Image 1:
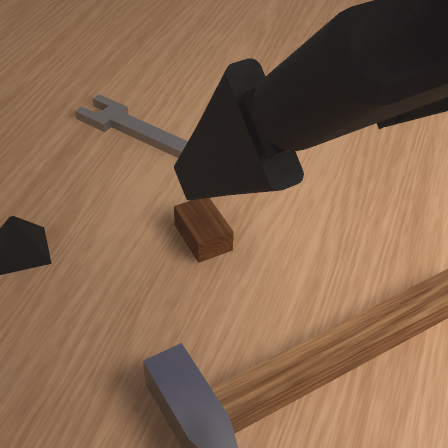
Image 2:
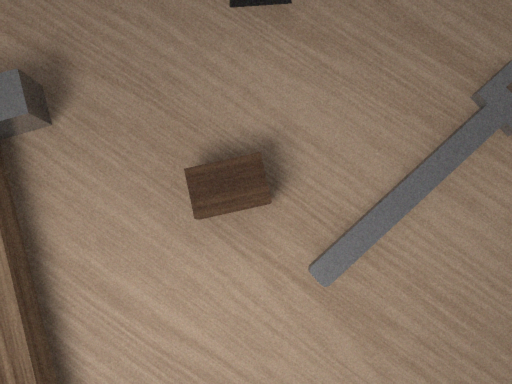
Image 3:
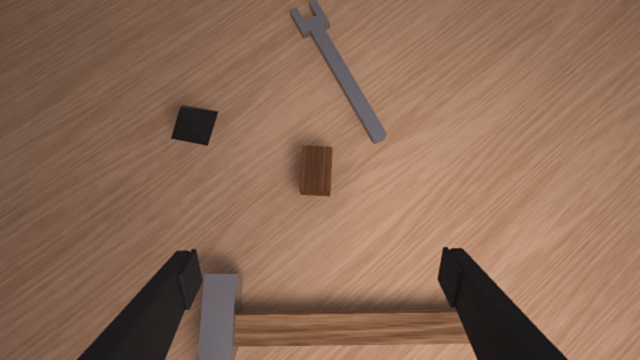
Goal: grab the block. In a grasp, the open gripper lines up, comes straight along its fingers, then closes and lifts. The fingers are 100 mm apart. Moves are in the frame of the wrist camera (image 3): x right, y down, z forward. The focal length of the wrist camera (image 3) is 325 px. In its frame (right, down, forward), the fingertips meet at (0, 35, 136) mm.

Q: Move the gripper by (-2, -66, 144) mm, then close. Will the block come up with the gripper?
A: Yes

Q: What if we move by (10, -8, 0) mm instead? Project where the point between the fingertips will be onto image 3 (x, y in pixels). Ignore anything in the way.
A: (343, 245)

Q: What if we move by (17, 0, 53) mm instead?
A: (348, 240)
